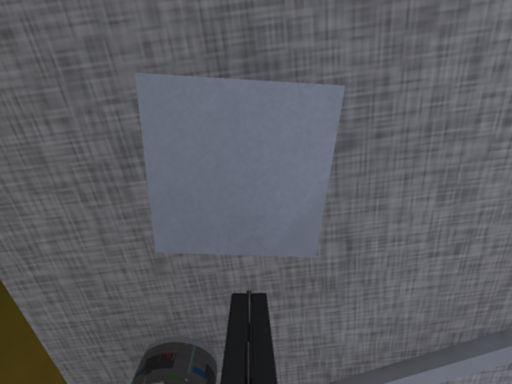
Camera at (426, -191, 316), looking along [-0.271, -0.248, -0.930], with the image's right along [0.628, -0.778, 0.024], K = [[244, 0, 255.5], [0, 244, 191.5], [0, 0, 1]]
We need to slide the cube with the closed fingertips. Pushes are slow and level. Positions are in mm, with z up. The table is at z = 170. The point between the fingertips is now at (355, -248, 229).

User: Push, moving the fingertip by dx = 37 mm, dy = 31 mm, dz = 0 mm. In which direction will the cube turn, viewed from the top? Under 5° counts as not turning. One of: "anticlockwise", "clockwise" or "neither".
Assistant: neither
